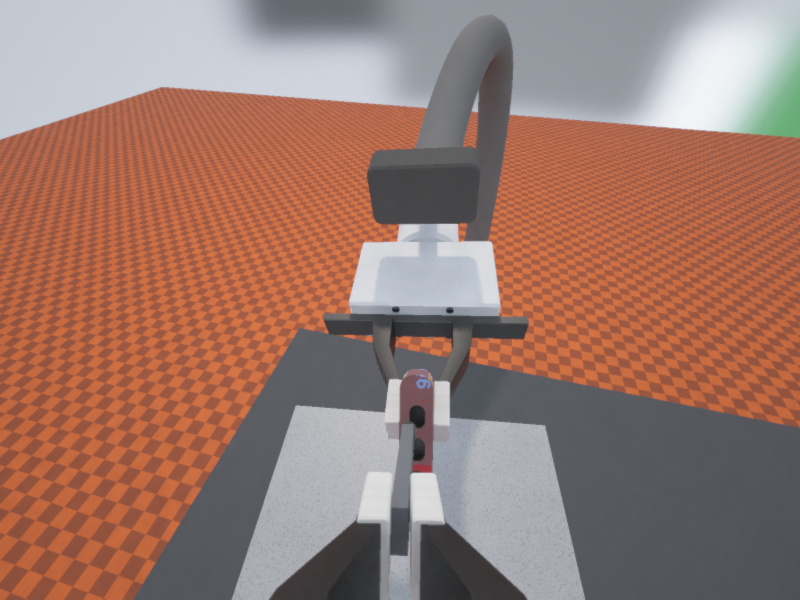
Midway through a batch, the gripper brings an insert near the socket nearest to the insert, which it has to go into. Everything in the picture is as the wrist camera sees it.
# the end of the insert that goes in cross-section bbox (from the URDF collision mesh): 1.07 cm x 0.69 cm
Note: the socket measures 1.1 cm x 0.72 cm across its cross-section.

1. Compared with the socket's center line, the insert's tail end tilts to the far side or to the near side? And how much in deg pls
Far side, 3 degrees
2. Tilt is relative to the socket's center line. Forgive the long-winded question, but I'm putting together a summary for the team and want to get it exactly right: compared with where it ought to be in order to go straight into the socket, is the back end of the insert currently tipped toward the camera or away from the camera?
Away
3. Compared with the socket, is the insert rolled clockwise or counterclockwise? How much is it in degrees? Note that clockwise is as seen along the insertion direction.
0 degrees
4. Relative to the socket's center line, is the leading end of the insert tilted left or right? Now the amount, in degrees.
Left, 4 degrees
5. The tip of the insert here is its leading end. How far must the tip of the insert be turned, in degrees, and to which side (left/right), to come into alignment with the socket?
4 degrees, right
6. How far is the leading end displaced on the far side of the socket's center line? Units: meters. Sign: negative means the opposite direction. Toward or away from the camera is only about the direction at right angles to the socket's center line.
0.0046
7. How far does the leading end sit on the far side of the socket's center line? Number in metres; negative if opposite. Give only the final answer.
0.0046
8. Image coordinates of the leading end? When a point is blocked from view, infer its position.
(408, 431)
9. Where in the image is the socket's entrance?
(417, 417)
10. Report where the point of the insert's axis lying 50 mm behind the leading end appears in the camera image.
(402, 498)
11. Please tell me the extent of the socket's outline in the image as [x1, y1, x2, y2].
[409, 406, 424, 428]
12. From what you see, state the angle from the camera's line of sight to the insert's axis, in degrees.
24 degrees
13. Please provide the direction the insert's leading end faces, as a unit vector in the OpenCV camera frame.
[0.06, -0.05, 1.00]
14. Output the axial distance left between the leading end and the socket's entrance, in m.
0.0092 m
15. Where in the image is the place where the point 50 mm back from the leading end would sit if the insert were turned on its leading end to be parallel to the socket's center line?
(393, 487)
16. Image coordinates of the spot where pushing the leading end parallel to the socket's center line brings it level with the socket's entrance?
(410, 425)
